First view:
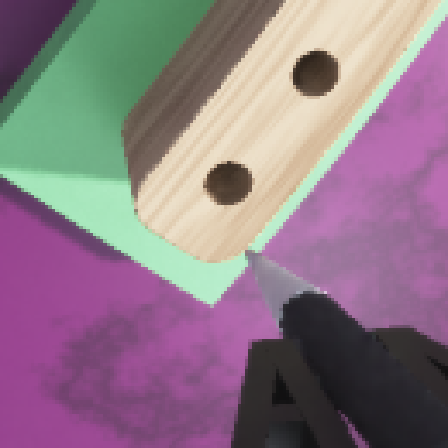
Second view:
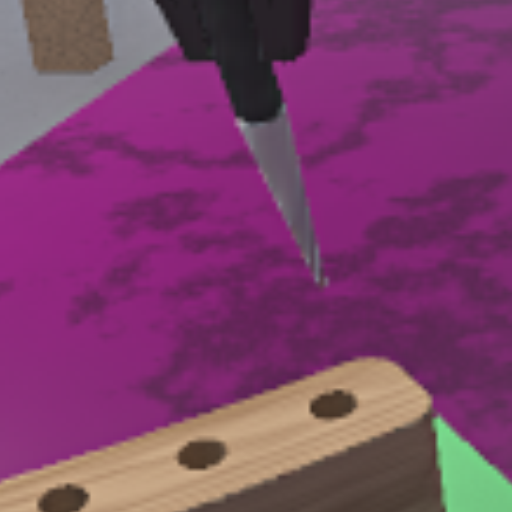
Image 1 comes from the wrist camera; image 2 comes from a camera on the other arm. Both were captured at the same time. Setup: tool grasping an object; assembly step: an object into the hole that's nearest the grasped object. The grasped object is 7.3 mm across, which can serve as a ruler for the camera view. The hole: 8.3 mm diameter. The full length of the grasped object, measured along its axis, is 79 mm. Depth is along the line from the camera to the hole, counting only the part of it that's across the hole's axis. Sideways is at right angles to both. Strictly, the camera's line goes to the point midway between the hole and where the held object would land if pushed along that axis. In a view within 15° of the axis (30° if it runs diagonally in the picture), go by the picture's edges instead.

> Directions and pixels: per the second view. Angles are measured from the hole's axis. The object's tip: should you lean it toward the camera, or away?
toward
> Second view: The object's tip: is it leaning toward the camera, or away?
away
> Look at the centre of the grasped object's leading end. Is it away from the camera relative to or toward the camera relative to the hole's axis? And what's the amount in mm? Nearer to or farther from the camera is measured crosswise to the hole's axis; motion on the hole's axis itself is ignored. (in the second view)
1.5 mm away
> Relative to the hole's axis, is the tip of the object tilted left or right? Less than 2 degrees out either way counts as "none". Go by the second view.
right
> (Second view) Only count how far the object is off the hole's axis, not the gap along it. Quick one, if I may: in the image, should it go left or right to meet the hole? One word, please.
left
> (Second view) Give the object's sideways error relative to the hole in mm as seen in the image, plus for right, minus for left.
+1.4 mm
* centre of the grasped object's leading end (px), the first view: (248, 252)
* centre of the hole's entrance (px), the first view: (228, 183)
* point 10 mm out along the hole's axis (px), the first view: (238, 207)
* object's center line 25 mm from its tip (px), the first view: (290, 299)
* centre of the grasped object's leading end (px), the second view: (322, 285)
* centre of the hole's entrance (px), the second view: (333, 405)
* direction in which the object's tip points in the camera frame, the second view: [0.23, 0.87, 0.44]
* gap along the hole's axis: 22.2 mm
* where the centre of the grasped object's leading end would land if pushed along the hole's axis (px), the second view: (341, 398)
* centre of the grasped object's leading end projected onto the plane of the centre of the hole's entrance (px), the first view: (226, 194)
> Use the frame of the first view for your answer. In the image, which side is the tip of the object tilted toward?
Left
